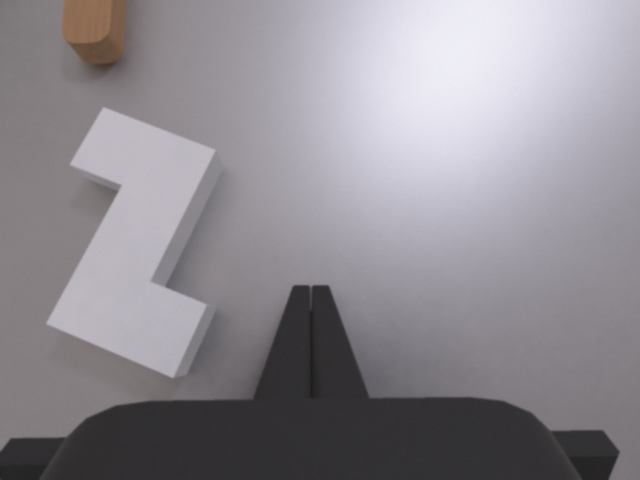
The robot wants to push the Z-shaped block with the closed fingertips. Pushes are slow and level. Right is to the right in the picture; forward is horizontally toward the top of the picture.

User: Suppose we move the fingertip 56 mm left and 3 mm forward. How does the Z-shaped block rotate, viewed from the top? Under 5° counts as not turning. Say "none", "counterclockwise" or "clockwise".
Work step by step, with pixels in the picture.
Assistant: The push goes from (311, 305) to (146, 294).
In the picture, it goes mostly left.
The center of mass is at (143, 237).
The push's line passes below the center of mass.
Pushing left, below the center of mass, turns it clockwise.
Answer: clockwise
